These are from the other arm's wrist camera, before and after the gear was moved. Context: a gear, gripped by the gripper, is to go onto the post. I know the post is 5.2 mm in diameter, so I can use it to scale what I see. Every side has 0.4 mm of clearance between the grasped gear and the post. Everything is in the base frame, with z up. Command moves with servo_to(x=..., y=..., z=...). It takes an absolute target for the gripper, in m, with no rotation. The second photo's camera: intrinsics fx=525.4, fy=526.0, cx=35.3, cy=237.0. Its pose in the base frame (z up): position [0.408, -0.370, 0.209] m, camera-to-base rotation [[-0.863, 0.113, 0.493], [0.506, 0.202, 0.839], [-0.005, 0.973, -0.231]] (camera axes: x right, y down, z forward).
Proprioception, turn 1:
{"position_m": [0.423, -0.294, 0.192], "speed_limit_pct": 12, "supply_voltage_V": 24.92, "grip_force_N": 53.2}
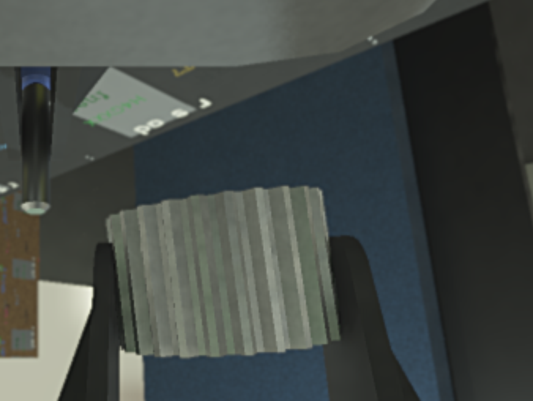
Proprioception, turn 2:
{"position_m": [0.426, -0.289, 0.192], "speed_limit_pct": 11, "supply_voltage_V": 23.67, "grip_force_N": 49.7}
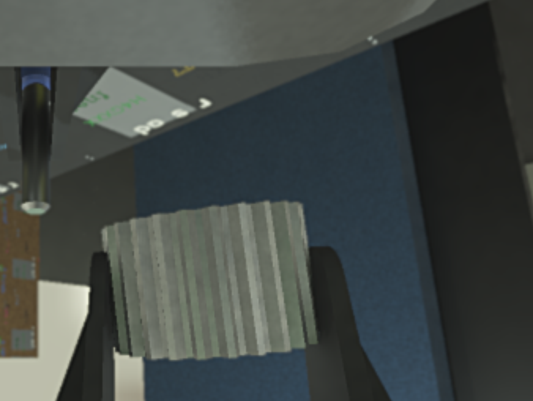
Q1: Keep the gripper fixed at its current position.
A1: servo_to(x=0.426, y=-0.289, z=0.192)
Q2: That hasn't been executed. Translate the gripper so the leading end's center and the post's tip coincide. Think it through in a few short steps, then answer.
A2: Now at [0.426, -0.289, 0.192]
Move by [0.028, -0.001, -0.005]
x: 0.426 + 0.028 = 0.454
y: -0.289 - 0.001 = -0.290
z: 0.192 - 0.005 = 0.187
Answer: servo_to(x=0.454, y=-0.290, z=0.187)
